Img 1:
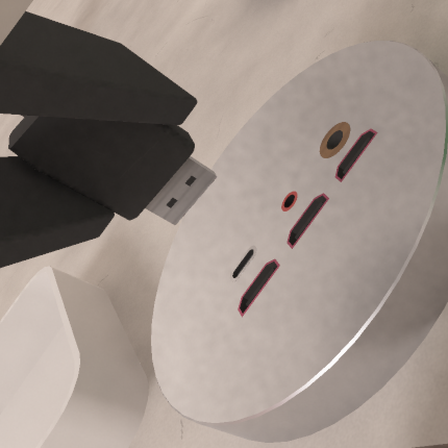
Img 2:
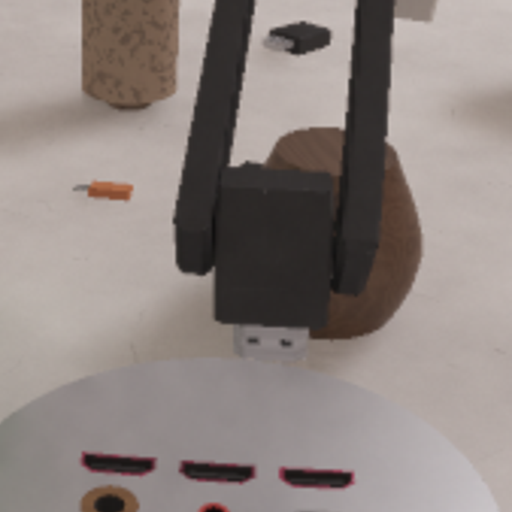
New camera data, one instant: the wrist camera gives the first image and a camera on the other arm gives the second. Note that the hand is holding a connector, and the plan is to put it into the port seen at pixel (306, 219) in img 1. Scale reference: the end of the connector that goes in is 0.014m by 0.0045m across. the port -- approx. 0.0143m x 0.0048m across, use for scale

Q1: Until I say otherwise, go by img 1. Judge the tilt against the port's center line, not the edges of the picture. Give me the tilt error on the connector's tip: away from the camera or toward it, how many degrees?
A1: Away from the camera, 1.9°

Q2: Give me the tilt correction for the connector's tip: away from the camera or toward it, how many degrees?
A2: Toward the camera, 1.9°

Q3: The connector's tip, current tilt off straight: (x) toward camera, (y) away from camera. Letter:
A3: y

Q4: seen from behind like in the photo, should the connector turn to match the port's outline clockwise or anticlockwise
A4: anticlockwise

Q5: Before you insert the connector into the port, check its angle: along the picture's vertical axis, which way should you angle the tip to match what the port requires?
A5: Up

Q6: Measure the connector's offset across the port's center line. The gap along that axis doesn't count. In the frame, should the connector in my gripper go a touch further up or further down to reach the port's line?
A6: up
